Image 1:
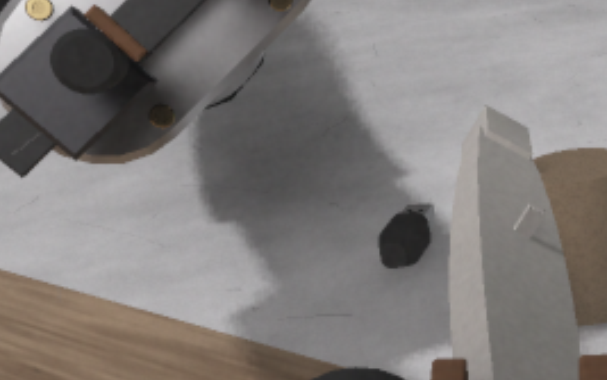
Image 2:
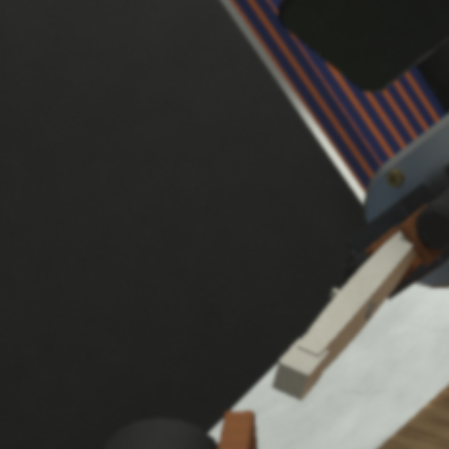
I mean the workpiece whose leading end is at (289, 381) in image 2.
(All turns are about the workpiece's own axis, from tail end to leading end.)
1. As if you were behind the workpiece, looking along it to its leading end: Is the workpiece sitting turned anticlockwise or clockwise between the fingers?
clockwise

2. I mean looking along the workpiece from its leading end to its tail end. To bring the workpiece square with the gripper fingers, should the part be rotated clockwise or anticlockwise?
clockwise

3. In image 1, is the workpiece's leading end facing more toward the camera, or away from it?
away

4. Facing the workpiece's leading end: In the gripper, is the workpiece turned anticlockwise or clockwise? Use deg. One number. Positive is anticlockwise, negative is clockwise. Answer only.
32
